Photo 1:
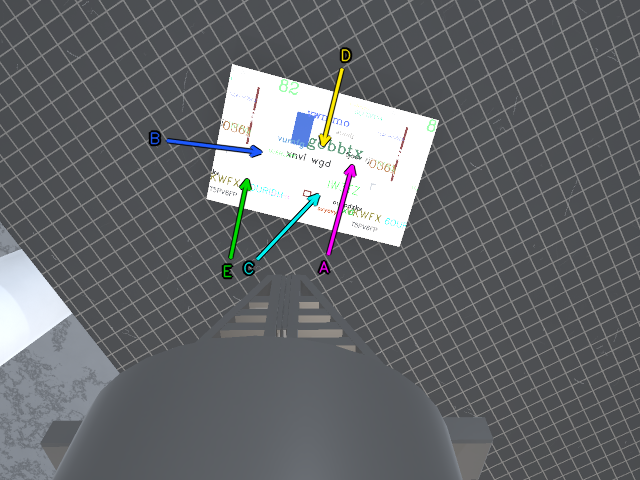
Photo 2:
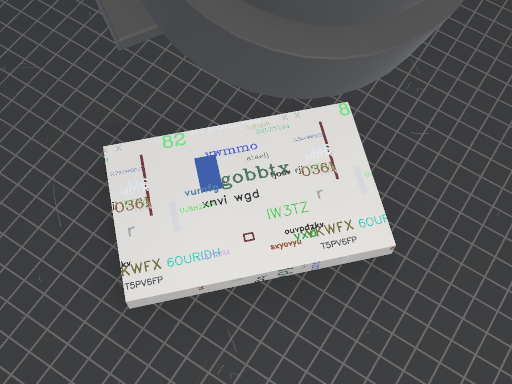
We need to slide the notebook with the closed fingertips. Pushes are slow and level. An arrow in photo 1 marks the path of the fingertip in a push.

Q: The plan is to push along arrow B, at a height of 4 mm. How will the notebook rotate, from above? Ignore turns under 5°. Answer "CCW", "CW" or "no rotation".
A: no rotation
